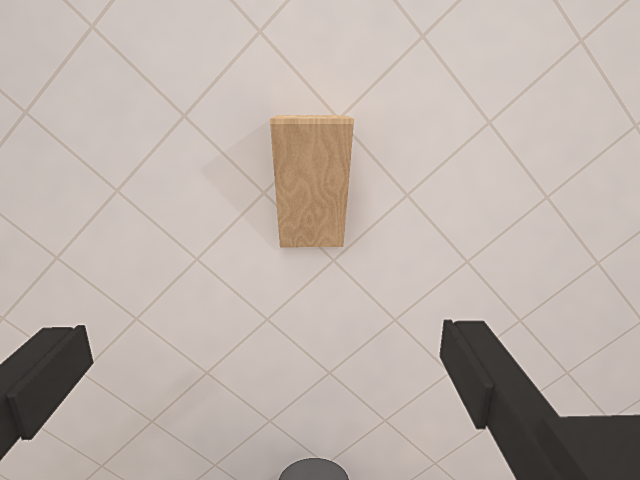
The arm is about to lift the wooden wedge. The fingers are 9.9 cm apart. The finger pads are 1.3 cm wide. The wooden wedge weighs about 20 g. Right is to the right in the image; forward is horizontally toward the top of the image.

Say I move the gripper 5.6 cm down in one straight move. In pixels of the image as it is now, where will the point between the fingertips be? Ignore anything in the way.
[280, 263]

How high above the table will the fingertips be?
3.0 cm

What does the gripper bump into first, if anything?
Nothing

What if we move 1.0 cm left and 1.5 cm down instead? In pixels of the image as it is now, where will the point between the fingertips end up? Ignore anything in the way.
[240, 314]

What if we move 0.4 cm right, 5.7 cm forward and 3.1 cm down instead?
[283, 125]

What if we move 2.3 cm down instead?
[274, 301]
